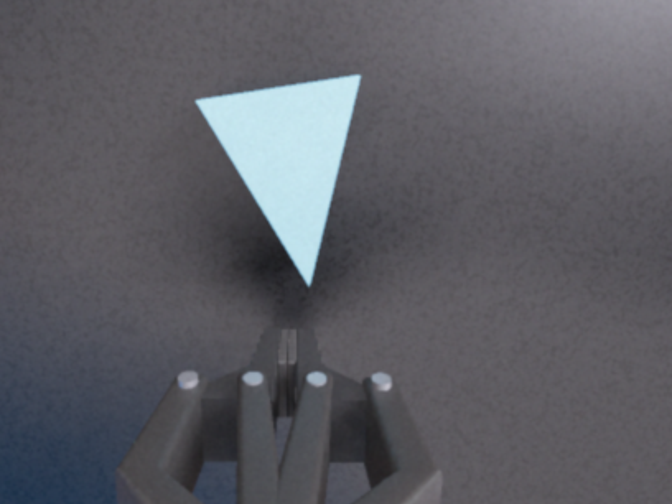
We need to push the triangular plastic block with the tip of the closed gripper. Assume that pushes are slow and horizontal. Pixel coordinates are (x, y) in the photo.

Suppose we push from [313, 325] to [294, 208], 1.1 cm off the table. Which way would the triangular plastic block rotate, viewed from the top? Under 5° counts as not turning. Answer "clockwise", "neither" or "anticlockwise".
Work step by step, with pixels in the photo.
In the photo, it goes mostly up.
The center of mass is at [290, 153].
The push's line passes through the center of mass.
Pushing up, through the center of mass, slides it with almost no turn.
Answer: neither
